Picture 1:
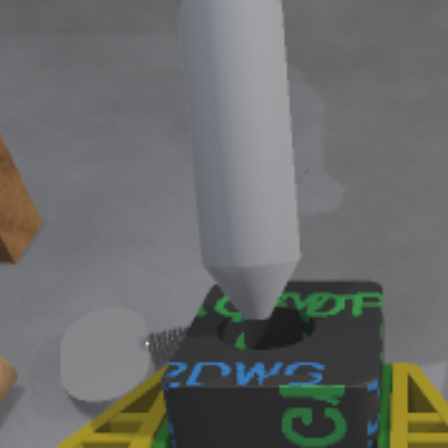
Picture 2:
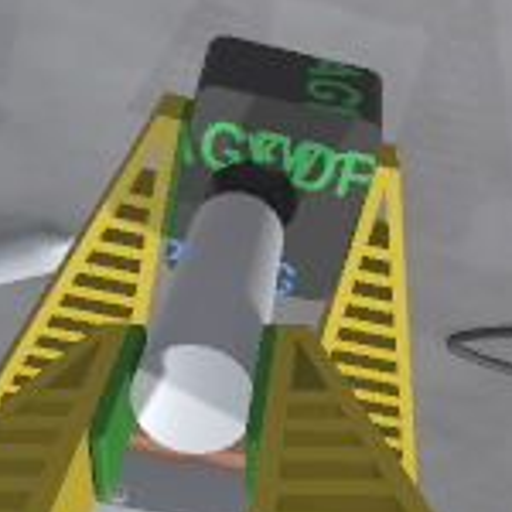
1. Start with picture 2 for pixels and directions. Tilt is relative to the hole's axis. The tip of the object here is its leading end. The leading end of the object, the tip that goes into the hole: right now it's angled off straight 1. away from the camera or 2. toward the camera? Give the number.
1

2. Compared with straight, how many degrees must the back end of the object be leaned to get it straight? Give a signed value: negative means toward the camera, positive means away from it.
+14°

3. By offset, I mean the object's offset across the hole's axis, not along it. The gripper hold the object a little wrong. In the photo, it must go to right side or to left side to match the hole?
Right side

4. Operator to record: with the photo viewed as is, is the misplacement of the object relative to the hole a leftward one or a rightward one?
Leftward

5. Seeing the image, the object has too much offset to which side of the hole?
The left

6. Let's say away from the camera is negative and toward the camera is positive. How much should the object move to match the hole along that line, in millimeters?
+1.8 mm

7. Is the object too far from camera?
Yes
